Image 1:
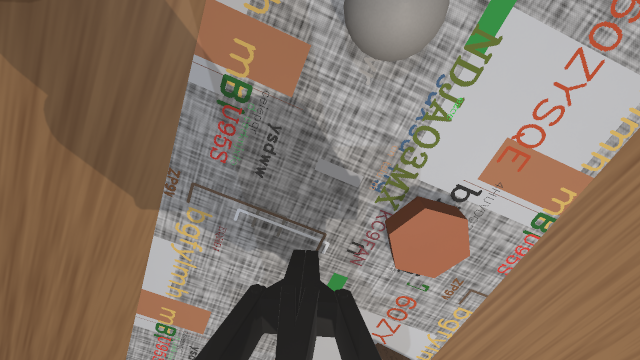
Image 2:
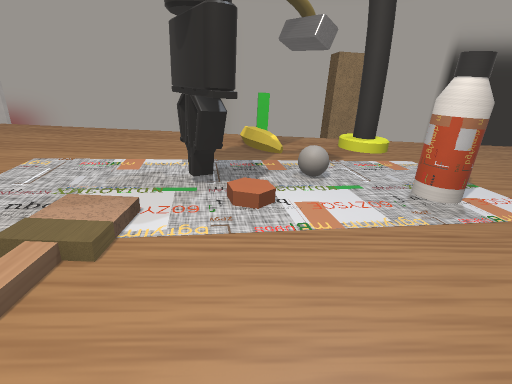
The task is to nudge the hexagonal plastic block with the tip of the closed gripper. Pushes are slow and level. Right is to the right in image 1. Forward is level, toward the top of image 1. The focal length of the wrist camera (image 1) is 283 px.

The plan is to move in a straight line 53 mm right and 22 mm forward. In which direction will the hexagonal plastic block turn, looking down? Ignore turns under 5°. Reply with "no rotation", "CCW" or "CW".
CW
